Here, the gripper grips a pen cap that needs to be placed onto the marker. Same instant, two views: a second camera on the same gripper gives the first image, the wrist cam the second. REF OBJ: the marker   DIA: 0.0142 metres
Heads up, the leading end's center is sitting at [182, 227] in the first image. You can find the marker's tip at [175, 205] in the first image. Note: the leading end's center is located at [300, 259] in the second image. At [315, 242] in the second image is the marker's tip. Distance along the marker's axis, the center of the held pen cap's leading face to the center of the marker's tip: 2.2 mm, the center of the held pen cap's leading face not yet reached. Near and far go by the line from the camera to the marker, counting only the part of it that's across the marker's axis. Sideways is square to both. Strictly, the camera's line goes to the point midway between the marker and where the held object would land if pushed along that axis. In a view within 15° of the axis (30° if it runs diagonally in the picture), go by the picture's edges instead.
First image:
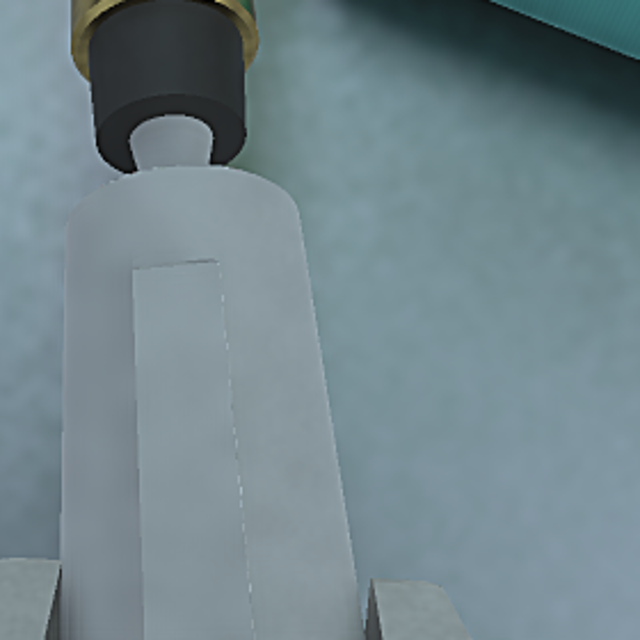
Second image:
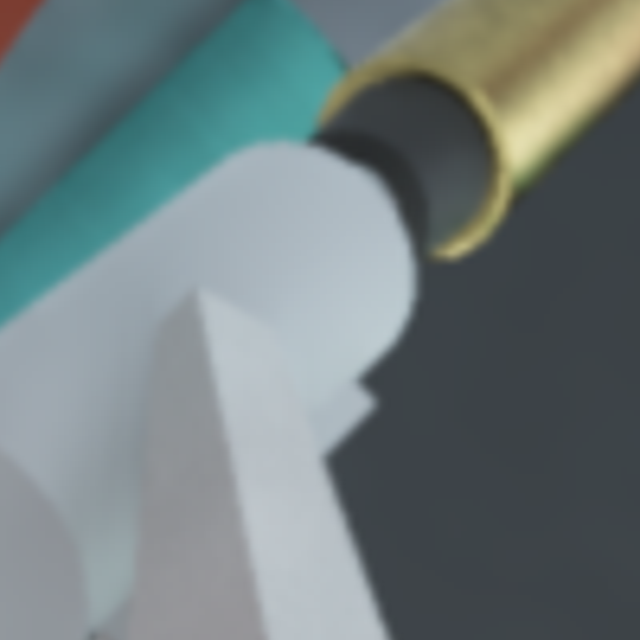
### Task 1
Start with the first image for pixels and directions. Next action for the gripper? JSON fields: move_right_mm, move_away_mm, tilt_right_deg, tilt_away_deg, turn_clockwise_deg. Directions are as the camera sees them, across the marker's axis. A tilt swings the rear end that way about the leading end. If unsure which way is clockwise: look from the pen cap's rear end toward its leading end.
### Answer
{"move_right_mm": -0.4, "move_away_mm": 0.3, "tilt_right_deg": 0, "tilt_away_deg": 0, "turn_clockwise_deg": 0}
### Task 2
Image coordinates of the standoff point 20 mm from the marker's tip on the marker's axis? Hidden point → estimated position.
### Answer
[192, 458]
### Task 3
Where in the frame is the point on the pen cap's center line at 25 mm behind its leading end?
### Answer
[207, 572]
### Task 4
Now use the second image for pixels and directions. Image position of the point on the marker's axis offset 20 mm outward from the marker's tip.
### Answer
[181, 357]
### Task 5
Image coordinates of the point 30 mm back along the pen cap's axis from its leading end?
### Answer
[84, 445]
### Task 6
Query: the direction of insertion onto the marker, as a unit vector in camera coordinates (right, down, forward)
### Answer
[0.56, -0.52, 0.64]
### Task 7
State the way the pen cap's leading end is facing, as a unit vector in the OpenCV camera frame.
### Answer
[0.57, -0.52, 0.64]
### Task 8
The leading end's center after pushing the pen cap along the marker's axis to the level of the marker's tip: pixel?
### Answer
[314, 248]
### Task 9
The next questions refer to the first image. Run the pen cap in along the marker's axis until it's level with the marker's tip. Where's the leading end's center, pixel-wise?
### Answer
[180, 203]
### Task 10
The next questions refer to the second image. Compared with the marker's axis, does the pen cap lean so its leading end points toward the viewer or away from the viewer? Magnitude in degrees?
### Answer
0 degrees
